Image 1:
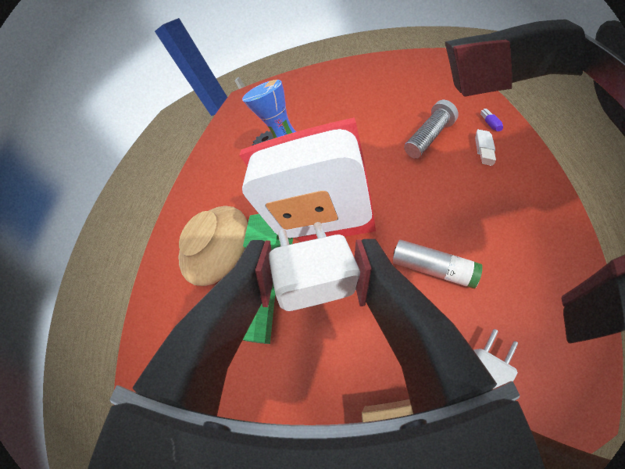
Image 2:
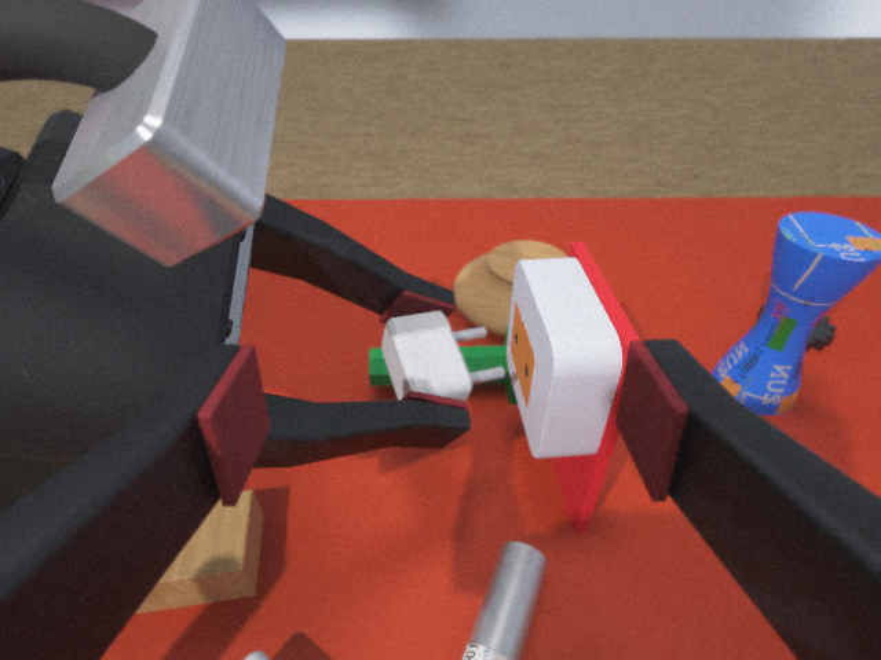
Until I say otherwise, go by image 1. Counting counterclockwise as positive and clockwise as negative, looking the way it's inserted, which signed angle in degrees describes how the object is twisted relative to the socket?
-17°

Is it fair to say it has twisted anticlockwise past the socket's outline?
No

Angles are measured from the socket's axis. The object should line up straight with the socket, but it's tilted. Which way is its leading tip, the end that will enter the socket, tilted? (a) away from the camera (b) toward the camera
a

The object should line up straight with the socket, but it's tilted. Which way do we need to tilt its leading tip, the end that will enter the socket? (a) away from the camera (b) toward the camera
b

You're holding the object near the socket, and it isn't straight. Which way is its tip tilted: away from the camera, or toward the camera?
away

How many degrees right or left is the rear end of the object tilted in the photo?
13° right.

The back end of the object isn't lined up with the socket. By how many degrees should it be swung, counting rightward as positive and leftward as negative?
-13°

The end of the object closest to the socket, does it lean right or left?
It leans left.

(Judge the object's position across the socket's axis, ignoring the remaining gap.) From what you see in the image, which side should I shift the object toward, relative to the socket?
The right
